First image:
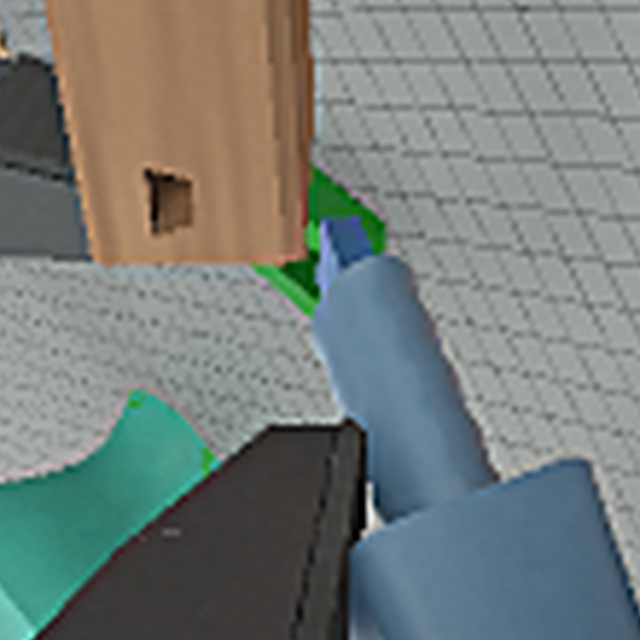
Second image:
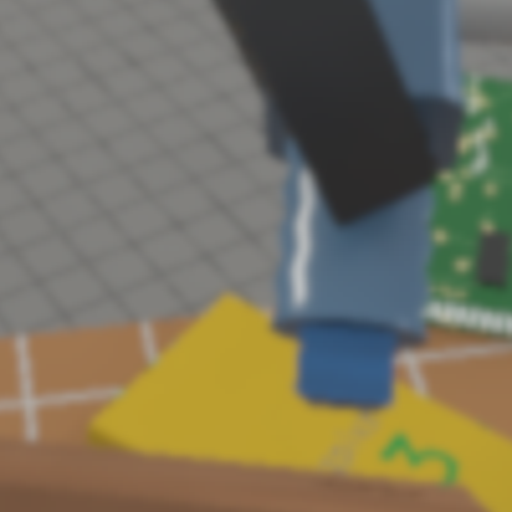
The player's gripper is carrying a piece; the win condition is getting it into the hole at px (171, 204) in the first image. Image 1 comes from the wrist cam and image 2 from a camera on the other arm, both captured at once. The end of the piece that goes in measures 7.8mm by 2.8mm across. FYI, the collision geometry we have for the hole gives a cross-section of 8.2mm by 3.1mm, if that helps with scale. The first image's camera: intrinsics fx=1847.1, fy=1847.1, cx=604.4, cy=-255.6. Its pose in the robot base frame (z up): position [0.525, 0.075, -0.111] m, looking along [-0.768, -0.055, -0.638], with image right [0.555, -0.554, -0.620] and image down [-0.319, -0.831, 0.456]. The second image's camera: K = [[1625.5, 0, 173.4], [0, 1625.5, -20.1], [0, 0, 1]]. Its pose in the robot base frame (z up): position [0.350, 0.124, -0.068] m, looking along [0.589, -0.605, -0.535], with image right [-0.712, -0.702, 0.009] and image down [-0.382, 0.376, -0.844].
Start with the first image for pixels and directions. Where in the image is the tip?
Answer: (337, 243)

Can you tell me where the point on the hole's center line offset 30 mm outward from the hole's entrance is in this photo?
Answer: (114, 629)

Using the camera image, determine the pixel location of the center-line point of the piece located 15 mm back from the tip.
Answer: (412, 430)

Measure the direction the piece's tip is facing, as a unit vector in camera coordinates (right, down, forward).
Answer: [-0.42, -0.63, 0.66]

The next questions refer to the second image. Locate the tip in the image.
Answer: (343, 404)

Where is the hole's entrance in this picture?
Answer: (372, 488)

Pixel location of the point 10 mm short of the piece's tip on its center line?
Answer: (351, 285)

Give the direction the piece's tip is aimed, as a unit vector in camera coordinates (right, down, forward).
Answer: [-0.12, 0.85, -0.51]

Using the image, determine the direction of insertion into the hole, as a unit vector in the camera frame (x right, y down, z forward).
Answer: [-0.09, 0.98, -0.17]

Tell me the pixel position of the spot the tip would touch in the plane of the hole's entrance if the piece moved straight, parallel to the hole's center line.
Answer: (338, 465)

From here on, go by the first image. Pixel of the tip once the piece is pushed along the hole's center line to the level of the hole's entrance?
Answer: (340, 187)

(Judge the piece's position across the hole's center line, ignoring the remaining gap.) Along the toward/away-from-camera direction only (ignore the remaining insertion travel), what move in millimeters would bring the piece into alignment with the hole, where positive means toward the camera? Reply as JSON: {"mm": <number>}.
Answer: {"mm": -3.1}

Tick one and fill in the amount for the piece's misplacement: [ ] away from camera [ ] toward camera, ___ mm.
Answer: Toward camera, 3.1 mm

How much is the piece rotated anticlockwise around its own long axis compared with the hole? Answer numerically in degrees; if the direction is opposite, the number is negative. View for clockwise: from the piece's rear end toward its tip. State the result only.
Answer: -3
